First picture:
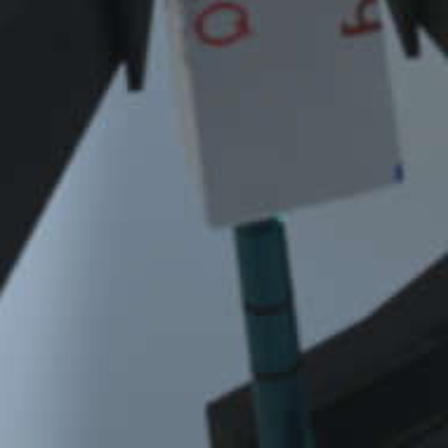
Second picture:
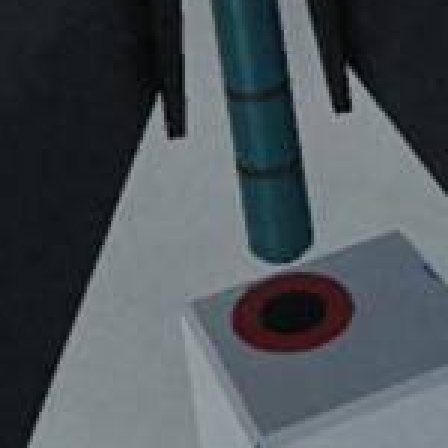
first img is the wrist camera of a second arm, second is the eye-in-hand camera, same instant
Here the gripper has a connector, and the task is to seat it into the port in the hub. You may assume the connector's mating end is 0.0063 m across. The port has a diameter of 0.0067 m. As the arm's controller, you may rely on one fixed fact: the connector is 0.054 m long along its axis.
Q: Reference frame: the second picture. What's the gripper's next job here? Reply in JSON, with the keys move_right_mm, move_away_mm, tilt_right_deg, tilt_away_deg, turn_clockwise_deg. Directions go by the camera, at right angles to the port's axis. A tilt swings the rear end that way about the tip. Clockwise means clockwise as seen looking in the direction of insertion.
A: {"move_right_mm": 0.1, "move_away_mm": 0.0, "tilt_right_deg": 0, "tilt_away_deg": 0, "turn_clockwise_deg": 0}
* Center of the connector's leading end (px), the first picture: (257, 214)
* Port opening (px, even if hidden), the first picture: (250, 162)
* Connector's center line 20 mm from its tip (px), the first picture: (279, 386)
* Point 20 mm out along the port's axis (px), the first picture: (272, 333)
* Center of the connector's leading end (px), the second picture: (282, 250)
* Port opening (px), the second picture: (292, 311)
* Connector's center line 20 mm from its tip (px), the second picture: (251, 50)
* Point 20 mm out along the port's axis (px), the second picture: (263, 113)
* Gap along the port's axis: 6.2 mm
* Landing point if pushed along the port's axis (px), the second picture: (291, 311)
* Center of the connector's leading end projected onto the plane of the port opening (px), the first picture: (250, 161)
